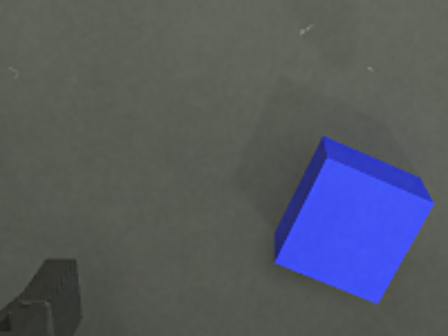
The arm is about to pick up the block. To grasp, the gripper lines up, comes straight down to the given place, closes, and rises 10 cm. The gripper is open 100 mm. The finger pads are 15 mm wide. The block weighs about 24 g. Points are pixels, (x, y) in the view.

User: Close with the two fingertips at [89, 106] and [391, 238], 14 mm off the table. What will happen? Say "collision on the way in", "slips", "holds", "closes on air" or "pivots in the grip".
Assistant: collision on the way in
